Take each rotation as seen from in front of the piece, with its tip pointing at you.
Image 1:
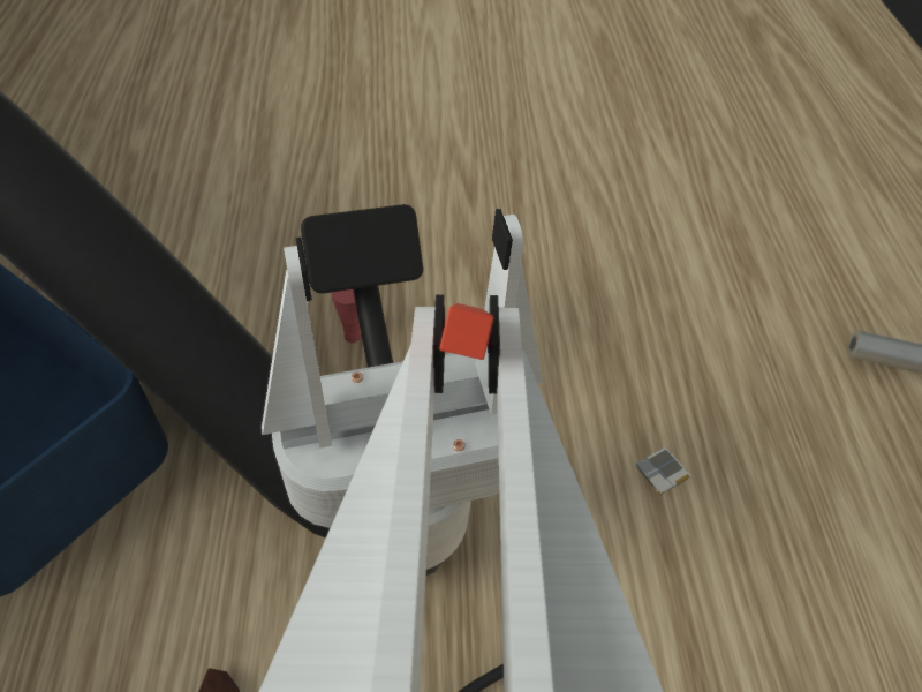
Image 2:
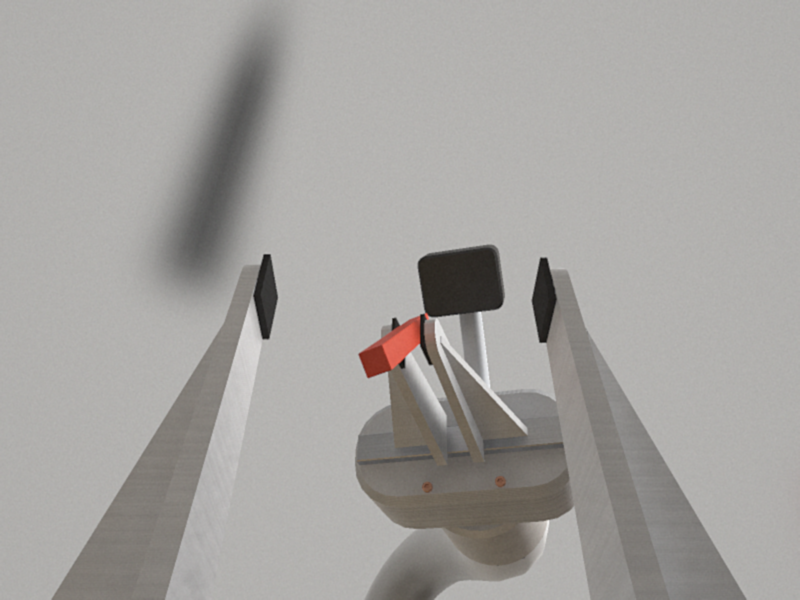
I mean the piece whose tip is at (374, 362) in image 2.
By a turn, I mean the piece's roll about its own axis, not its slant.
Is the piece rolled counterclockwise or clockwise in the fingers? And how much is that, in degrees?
counterclockwise, 12 degrees
